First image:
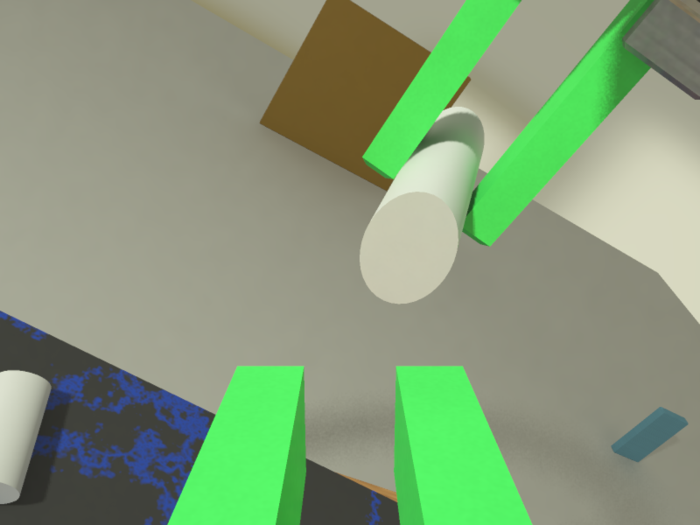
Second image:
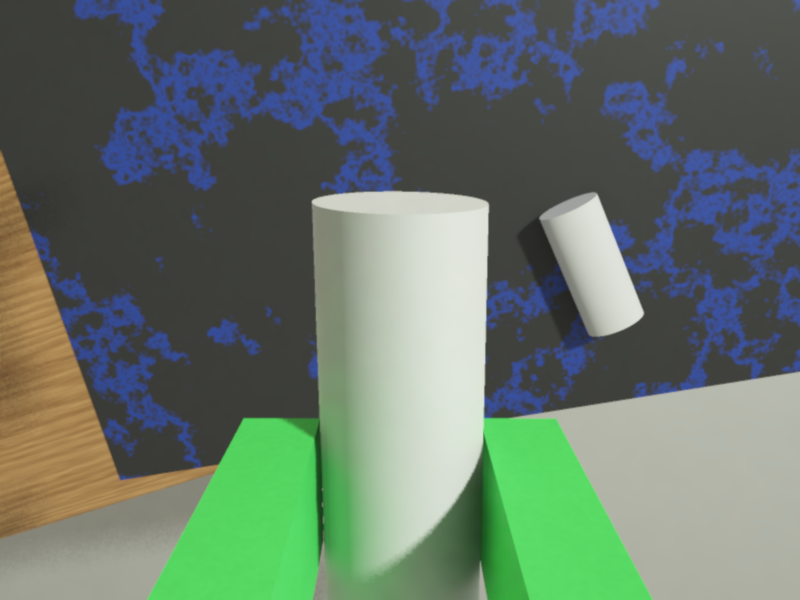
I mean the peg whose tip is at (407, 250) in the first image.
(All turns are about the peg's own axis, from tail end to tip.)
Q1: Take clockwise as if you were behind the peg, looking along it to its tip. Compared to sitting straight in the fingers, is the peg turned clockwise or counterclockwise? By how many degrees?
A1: 11.5° clockwise

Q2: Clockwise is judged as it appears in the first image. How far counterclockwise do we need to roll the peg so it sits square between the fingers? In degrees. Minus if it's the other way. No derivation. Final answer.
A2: -11.5

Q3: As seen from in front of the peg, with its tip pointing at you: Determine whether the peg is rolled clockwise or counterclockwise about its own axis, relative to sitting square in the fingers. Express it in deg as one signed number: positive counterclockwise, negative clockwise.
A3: +11.5

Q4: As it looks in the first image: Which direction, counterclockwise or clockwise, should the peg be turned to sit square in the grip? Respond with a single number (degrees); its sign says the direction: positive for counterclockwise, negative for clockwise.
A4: -11.5
